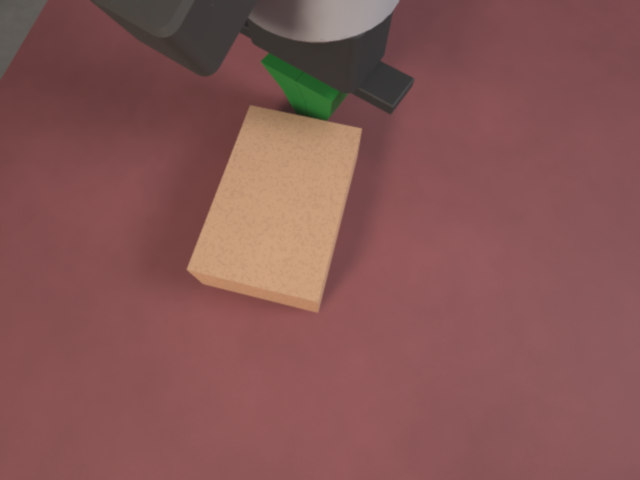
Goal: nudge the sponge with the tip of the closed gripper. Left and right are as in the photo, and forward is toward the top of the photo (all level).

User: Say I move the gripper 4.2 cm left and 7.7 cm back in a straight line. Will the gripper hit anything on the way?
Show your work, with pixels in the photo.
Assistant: Path of the gripper's tip: (317, 115) to (236, 236)
Height above the table: 0.6 cm to 0.6 cm
After 0.3 cm, a finger hits the sponge at (325, 121).
Answer: Yes.
